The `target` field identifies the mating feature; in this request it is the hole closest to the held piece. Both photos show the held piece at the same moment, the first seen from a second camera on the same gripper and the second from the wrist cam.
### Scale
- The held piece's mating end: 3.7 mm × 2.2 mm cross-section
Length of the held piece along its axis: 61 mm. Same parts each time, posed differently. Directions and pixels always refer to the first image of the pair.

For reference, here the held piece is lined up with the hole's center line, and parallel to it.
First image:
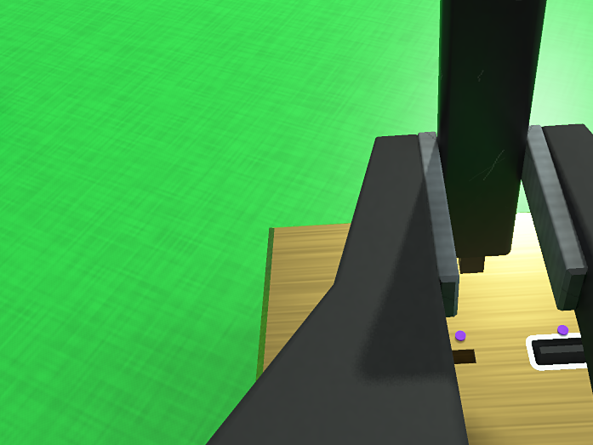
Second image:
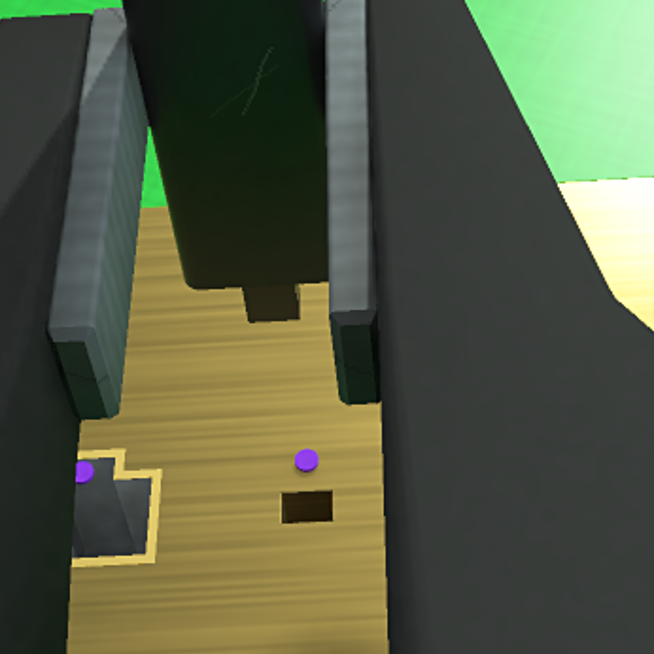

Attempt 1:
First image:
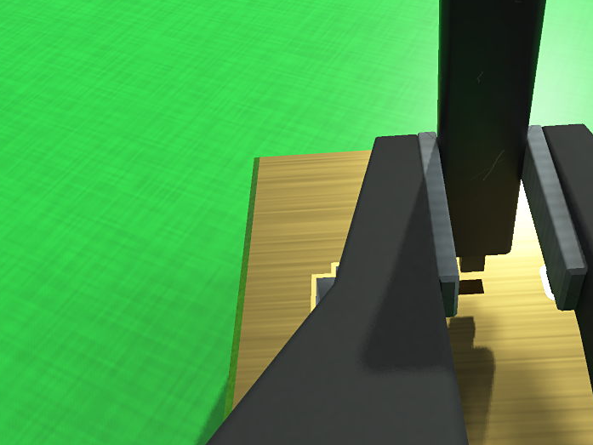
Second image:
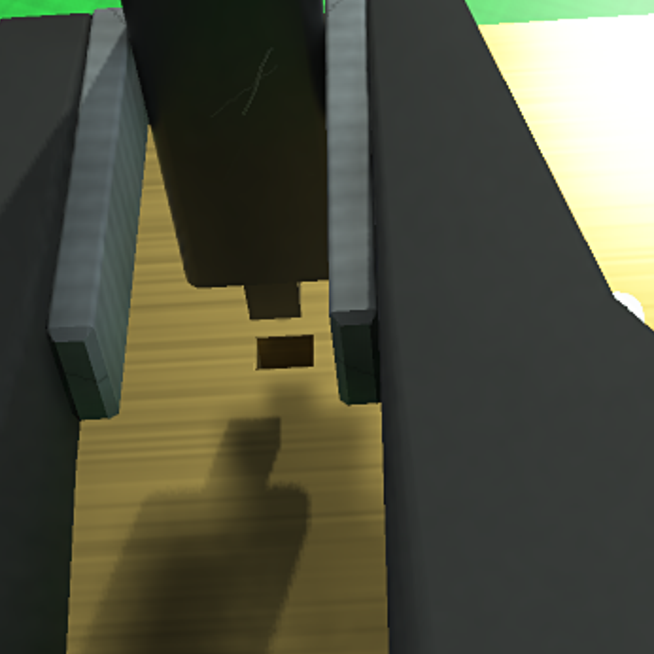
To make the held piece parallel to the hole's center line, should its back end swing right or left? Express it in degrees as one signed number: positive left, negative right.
0

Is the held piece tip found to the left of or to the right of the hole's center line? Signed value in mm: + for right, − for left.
0.0

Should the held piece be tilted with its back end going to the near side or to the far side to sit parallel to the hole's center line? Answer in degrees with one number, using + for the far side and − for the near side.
0

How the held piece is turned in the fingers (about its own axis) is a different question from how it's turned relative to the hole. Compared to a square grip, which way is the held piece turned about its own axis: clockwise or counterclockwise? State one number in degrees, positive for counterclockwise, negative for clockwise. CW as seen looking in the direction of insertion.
0

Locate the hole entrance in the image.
(469, 286)

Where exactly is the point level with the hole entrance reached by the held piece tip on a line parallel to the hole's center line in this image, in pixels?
(469, 287)

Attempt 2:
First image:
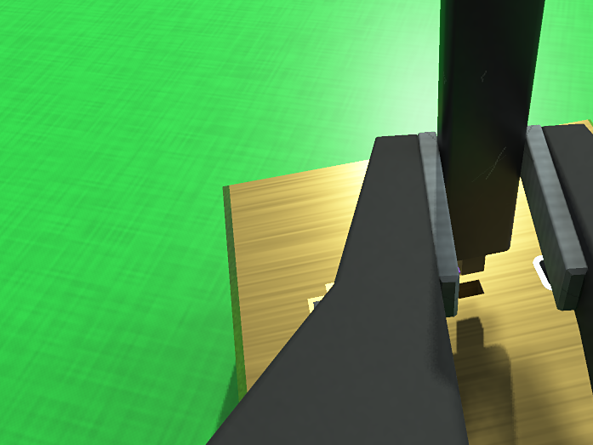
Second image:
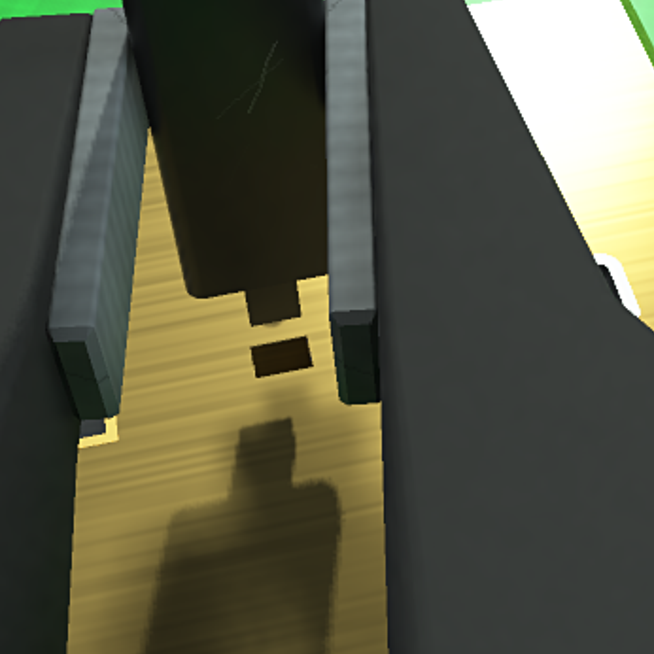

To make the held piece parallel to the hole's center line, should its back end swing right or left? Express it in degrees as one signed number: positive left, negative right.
0

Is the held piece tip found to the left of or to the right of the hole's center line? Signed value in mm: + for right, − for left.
0.0

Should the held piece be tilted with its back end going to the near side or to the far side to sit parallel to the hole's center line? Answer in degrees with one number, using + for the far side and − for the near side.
0

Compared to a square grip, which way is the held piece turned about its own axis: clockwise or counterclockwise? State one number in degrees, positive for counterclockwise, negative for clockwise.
10

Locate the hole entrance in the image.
(469, 289)

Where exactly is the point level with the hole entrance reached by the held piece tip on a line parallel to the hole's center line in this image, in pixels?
(468, 288)

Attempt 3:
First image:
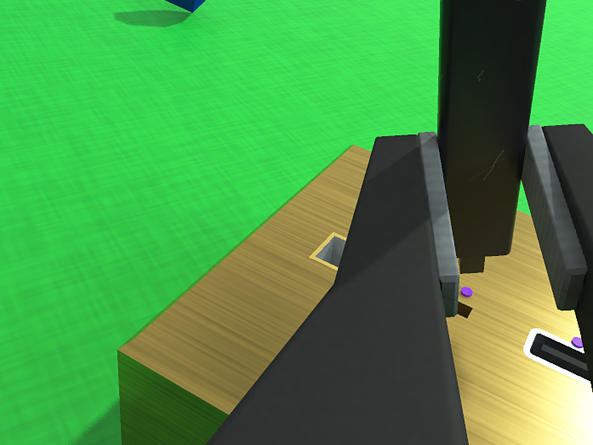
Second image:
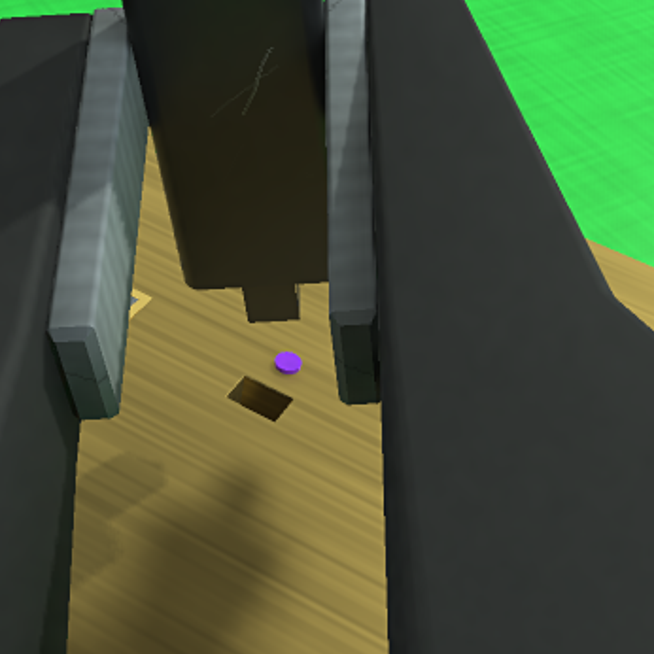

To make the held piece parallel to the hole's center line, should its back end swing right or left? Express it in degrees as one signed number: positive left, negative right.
-8

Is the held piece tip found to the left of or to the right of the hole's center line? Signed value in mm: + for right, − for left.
0.1

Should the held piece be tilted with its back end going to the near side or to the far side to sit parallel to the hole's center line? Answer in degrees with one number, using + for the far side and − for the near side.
15

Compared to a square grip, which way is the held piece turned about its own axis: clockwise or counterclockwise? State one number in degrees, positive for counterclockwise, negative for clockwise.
0

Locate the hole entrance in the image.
(457, 307)

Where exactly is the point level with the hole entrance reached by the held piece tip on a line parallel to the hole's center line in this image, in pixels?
(458, 307)
